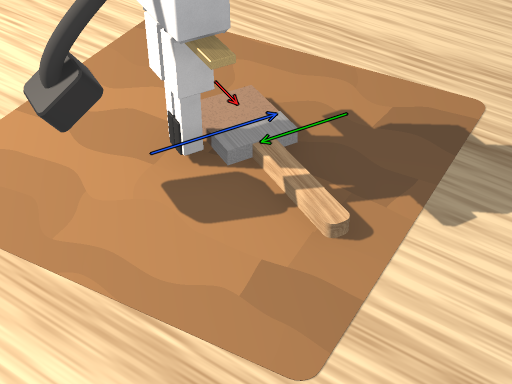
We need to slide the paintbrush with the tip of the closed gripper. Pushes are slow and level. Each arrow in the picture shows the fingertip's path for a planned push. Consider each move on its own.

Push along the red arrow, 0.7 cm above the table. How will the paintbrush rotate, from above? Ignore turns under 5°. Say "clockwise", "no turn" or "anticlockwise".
no turn

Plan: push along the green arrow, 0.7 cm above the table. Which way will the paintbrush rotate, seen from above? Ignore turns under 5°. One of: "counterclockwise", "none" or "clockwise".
none
